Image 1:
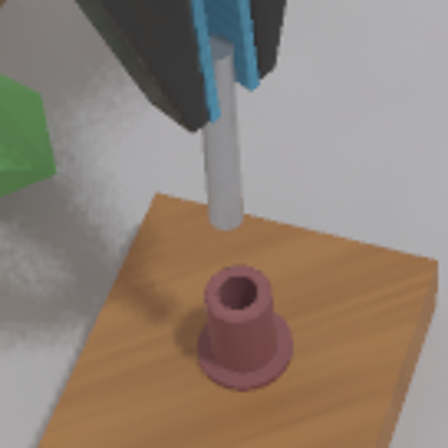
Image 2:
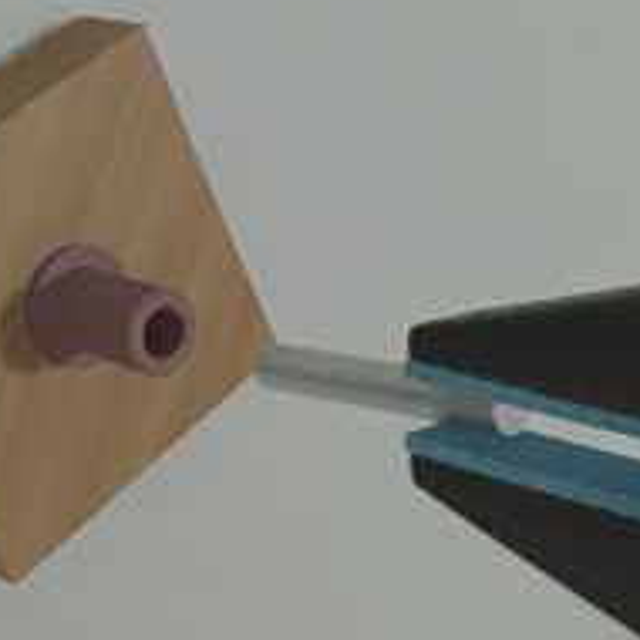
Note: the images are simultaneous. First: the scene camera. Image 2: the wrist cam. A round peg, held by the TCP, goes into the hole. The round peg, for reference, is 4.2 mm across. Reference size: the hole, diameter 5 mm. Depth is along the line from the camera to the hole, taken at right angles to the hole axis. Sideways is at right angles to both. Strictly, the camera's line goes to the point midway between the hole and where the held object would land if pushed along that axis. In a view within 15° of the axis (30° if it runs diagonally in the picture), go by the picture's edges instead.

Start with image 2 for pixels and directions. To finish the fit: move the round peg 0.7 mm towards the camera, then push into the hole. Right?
No. That move goes the wrong way. Swing the round peg's back end 4° down in the image and 4° away from the camera, pivoting on its tip. Move the round peg 0.7 mm away from the camera. Then slide it straight in.
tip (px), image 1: [226, 216]
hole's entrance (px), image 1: [237, 291]
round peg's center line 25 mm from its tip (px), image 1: [215, 70]
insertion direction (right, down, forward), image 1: [-0.02, 0.63, 0.78]
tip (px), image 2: [273, 365]
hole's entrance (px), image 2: [164, 333]
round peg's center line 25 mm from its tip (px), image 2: [478, 402]
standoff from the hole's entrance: 15.8 mm
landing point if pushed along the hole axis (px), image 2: [159, 331]
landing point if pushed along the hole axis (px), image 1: [236, 287]
